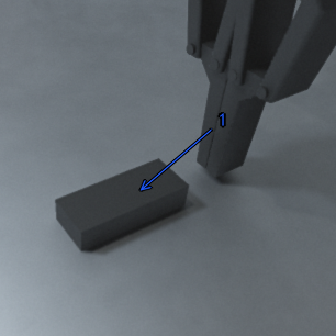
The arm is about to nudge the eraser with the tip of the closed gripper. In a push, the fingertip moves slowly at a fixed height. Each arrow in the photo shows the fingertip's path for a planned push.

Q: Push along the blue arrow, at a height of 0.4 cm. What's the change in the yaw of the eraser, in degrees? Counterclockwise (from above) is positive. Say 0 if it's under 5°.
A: 0
